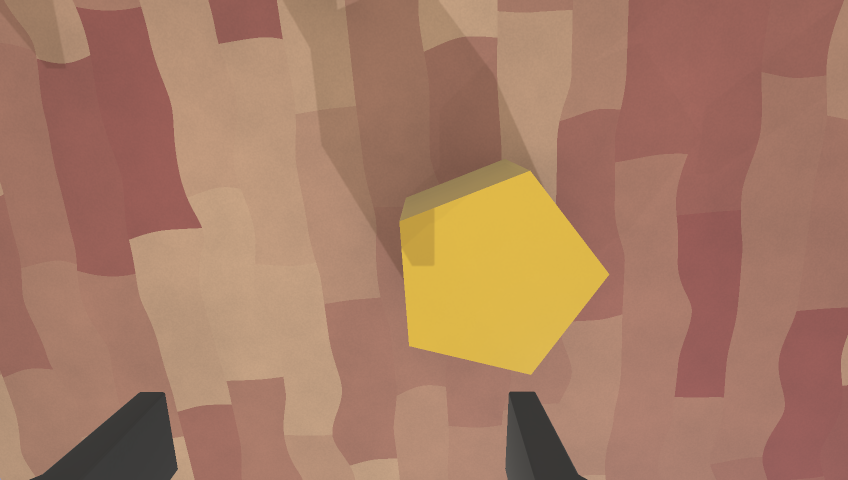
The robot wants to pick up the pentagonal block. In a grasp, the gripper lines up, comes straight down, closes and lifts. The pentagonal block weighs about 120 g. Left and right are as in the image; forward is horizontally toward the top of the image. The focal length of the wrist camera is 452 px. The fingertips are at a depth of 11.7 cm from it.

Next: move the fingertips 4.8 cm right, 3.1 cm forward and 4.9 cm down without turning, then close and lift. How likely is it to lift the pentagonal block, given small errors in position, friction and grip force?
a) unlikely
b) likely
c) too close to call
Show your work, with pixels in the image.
Open fingertips: (373, 260) and (625, 259)
Their height above the table: 2.8 cm
Way in: clear.
The fingers overlap it by 1.7 cm from their tips.
Width at the pads: 6.3 cm
Once gripped, the pads press on it head-on.
Weight: about 120 g
Center of mass: (486, 259), 0.3 cm horizontally from the middle of where it's gripped
The pads can hold that.
Answer: b

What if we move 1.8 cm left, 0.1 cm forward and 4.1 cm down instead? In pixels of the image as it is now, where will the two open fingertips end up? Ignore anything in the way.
(183, 350) and (434, 350)

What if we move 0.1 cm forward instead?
(171, 429) and (507, 429)

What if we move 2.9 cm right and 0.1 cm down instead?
(284, 432) and (618, 431)
